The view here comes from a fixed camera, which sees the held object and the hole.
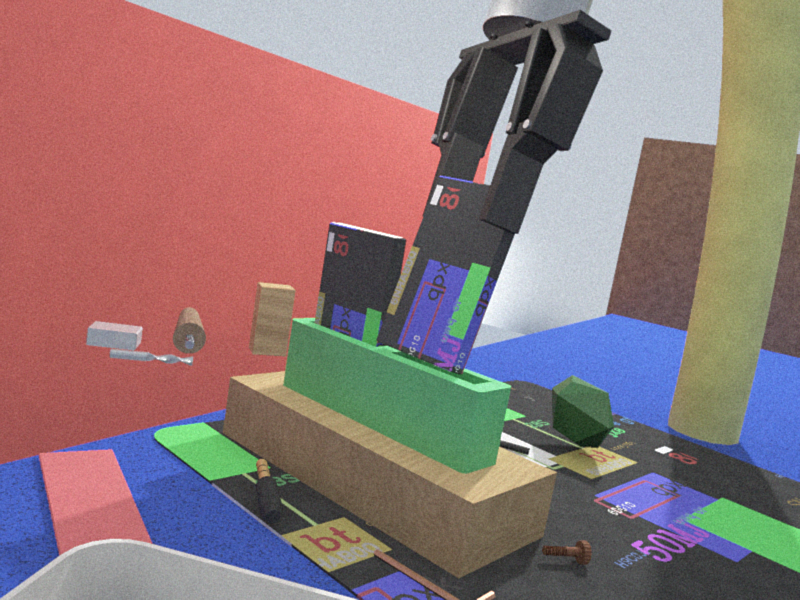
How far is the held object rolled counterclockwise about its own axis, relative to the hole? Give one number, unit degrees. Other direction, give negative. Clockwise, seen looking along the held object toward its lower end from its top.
1
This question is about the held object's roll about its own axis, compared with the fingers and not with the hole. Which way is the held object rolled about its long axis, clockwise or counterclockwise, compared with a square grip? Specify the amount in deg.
23° counterclockwise
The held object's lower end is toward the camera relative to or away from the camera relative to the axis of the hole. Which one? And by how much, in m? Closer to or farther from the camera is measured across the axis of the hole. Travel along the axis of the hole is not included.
Can't tell exactly from this view: somewhere between 0.0030 m toward and 0.0070 m away. I'd look again from closer, or from another side.
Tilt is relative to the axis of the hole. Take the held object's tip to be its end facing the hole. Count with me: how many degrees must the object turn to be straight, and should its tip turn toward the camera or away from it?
12 degrees, away from the camera.
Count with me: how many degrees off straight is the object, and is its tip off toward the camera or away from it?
12 degrees, toward the camera.
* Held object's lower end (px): (417, 357)
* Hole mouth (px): (439, 366)
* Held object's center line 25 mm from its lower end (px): (432, 316)
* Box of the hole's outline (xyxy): [390, 350, 491, 384]
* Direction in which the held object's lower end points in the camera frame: [-0.36, 0.93, -0.04]
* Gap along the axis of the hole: 0.0022 m
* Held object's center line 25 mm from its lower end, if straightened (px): (424, 314)
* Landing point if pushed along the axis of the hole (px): (416, 361)
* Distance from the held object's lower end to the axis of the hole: 0.0132 m
